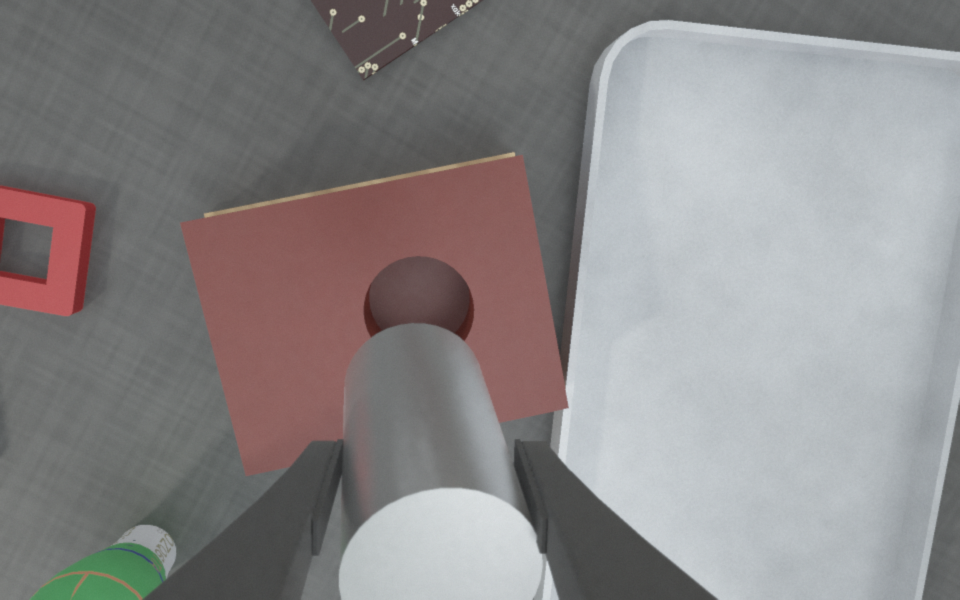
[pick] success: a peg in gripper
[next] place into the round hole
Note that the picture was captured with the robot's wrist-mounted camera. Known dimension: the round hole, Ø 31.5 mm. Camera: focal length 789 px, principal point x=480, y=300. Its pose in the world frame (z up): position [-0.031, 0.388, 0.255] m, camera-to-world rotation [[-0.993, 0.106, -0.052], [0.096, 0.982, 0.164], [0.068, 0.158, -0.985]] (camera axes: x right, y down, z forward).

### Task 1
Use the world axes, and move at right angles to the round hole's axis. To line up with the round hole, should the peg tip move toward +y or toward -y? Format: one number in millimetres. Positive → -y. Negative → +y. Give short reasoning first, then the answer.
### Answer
Move to the right ≈ 0.5 mm, along [-1.00, 0.10, 0.00]
Move toward the bottom of the picture ≈ -2.2 mm, along [0.10, 1.00, 0.00]
y: 0.5 × 0.1 + -2.2 × 1.0 = -2.2 mm
So: 2.2
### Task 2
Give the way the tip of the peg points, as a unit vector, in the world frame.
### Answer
[0.06, -0.21, -0.98]
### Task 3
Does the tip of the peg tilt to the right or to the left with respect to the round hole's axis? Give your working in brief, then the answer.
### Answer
Tip at x=414, y=386
50 mm back along its center line: x=439, y=555
If it were straight, that would be at x=408, y=488
The difference has a component of 30.1 px to the right
At about 7.53 px/mm, that's 30.1 / 7.53 = 4.0 mm
Its tail end leans asin(4.0 / 50) = 5° that way, so its tip points to the left
So: left
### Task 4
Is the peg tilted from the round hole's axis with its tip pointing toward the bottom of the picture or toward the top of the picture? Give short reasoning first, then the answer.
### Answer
Tip at x=414, y=386
50 mm back along its center line: x=439, y=555
If it were straight, that would be at x=408, y=488
The difference has a component of 72.4 px toward the bottom of the picture
At about 7.08 px/mm, that's 72.4 / 7.08 = 10.2 mm
Its tail end leans asin(10.2 / 50) = 12° that way, so its tip points toward the top of the picture
So: up
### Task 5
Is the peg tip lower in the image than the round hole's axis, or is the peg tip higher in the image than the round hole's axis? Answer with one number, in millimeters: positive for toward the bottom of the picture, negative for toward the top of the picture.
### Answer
2.2
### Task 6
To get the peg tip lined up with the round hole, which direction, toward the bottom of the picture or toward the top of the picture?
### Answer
up
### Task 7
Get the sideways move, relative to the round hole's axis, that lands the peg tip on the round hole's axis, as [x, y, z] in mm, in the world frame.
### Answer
[-0.7, -2.1, 0.0]
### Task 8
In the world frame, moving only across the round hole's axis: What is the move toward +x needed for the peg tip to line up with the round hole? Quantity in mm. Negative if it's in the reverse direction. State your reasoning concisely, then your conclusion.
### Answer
Move to the right ≈ 0.5 mm, along [-1.00, 0.10, 0.00]
Move toward the bottom of the picture ≈ -2.2 mm, along [0.10, 1.00, 0.00]
x: 0.5 × -1.0 + -2.2 × 0.1 = -0.7 mm
So: -0.7
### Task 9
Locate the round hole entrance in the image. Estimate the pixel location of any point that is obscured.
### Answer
x=419, y=311
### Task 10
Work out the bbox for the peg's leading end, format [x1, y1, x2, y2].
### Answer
[344, 323, 482, 446]
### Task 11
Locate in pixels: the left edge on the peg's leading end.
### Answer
x=344, y=390
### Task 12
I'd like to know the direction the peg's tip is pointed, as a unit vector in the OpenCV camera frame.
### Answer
[-0.15, -0.36, 0.92]
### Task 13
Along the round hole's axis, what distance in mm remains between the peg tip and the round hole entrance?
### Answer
Hard to tell when looking along the axis: roughly 69 to 92 mm. A look from the side would settle it.
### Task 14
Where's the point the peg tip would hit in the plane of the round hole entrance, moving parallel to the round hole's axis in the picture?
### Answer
x=417, y=318
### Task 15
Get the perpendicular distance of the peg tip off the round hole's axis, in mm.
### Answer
2.2 mm
